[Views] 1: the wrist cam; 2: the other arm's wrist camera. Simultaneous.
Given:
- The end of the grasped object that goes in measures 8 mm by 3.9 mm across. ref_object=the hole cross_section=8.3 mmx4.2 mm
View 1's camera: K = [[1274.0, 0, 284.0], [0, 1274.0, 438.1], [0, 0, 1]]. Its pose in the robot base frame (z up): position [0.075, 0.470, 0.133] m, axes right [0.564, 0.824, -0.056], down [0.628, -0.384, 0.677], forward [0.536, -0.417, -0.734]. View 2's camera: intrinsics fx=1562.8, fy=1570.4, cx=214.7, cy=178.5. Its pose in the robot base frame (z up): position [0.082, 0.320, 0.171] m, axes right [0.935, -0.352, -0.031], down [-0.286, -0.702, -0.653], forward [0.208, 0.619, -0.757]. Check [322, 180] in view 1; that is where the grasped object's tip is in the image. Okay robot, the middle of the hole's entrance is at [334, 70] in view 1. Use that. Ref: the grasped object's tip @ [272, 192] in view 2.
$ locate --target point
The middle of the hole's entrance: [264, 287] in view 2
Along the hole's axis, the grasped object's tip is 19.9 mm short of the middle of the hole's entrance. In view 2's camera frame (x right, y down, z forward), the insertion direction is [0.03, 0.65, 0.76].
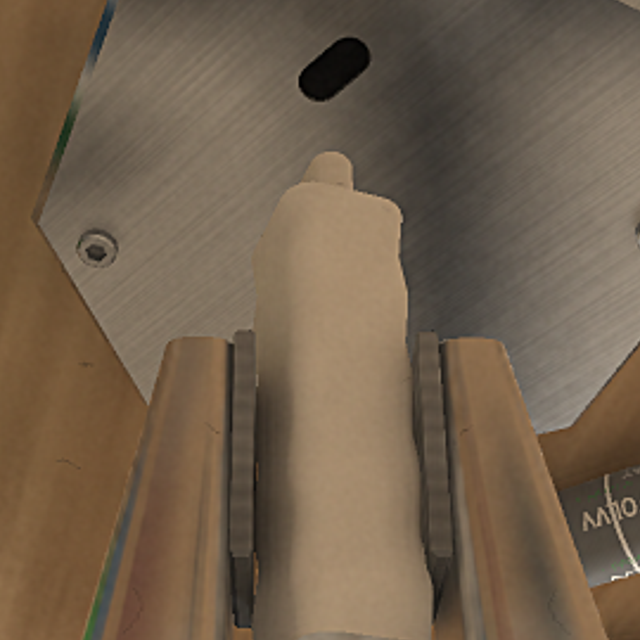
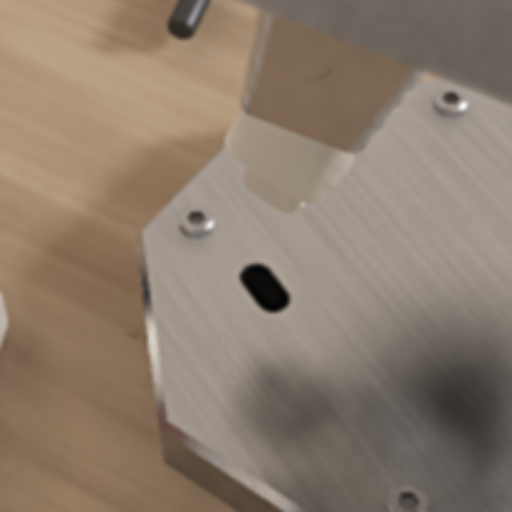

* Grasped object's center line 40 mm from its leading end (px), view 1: [338, 562]
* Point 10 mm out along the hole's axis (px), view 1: [331, 117]
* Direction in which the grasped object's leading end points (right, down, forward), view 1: [-0.01, -0.84, 0.54]
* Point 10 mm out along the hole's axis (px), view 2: [264, 239]
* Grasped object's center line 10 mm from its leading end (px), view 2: [295, 136]
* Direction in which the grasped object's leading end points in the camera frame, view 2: [-0.24, 0.64, 0.73]
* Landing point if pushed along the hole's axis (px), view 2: [272, 292]
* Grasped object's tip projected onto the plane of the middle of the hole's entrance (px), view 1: [328, 80]

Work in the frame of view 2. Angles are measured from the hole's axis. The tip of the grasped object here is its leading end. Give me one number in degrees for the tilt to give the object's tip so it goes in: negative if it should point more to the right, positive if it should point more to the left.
-15°

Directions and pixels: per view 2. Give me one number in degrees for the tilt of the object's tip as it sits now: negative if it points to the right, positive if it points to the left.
+15°

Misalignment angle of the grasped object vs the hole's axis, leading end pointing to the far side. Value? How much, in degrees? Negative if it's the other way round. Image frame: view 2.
-1

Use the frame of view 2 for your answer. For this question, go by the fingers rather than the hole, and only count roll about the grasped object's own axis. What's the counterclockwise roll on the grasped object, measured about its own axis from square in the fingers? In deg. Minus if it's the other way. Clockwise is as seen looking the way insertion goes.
-19

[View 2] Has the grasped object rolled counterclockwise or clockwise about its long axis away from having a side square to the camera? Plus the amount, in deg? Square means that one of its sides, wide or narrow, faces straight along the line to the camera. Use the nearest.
Clockwise, 16°

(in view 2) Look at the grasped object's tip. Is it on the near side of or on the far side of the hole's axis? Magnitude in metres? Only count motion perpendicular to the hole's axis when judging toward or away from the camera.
Near side, 0.0008 m

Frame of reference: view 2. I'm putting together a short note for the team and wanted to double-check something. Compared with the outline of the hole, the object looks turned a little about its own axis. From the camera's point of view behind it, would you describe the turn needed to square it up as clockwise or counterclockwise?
Clockwise

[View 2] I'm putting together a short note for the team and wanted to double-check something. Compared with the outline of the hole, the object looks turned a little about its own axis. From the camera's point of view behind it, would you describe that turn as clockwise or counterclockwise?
Counterclockwise

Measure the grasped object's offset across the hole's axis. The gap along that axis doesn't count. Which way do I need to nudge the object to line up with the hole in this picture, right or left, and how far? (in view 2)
Left, 1.0 mm

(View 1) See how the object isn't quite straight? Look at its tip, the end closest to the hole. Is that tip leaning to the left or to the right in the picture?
Left

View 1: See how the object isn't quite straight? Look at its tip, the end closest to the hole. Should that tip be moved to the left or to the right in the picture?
Right
